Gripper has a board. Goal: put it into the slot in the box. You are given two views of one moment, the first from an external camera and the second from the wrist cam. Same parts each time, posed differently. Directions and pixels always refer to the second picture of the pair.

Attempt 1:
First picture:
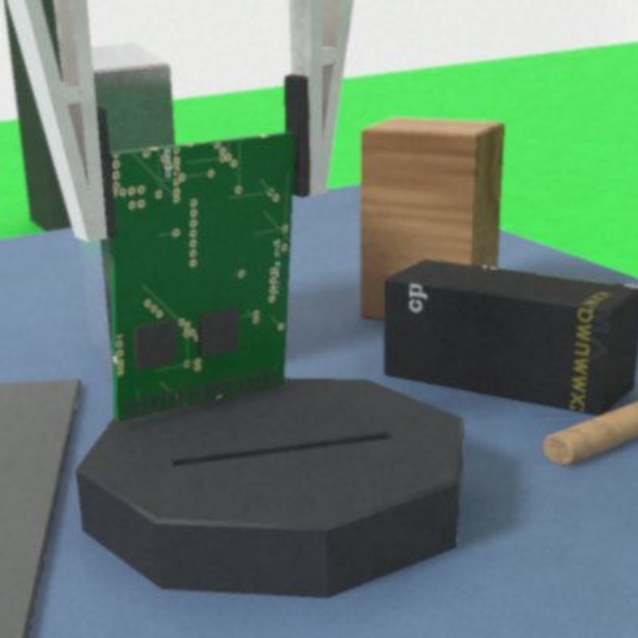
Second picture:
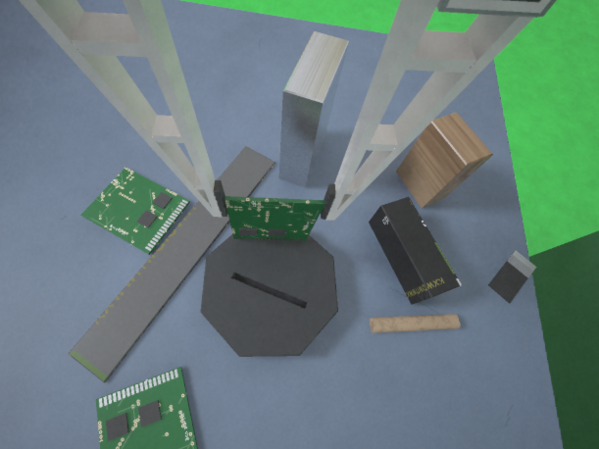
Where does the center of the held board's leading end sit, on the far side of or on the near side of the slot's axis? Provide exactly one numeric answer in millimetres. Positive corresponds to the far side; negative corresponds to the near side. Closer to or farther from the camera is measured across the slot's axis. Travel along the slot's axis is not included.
+27.1

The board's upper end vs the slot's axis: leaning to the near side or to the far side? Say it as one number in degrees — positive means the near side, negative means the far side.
+3

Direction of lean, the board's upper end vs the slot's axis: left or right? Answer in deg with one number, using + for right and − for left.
+3

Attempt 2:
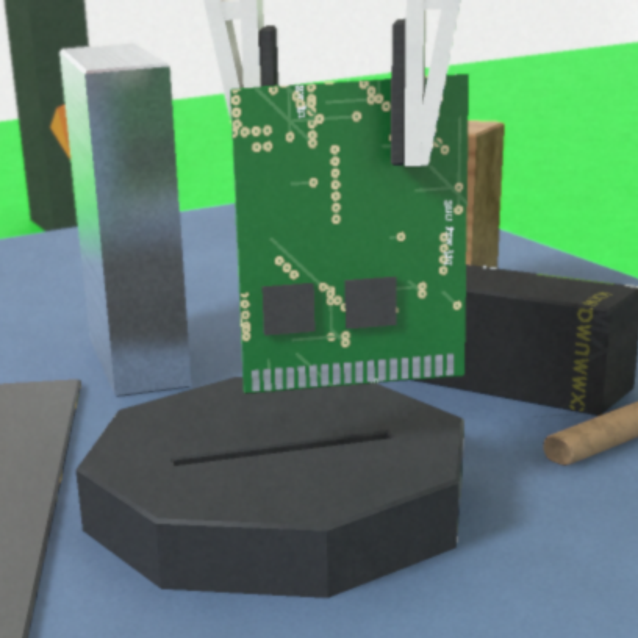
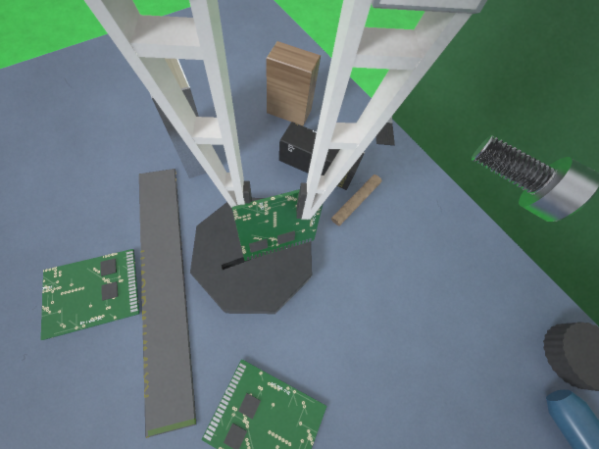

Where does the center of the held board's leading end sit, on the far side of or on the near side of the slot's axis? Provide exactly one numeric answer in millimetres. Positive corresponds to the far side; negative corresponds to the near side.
-1.2

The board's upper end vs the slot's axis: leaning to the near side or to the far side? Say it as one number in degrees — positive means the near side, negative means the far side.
-7

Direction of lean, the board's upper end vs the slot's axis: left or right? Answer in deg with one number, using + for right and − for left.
-1

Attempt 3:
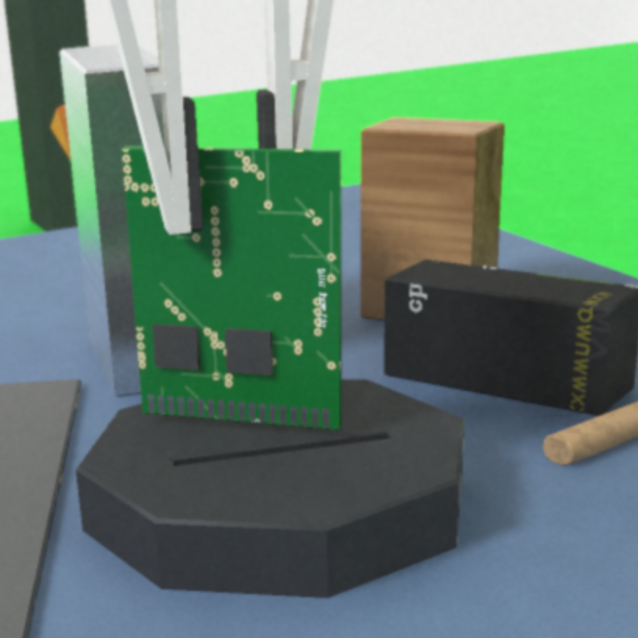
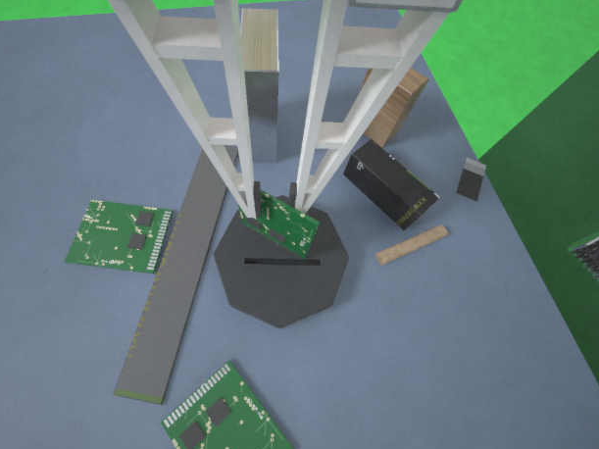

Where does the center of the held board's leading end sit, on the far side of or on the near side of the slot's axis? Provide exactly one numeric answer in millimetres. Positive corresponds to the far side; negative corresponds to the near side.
+10.7

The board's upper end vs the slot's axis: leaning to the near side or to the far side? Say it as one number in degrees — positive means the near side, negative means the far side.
+1

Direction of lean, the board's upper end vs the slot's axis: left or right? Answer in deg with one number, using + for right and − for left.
0
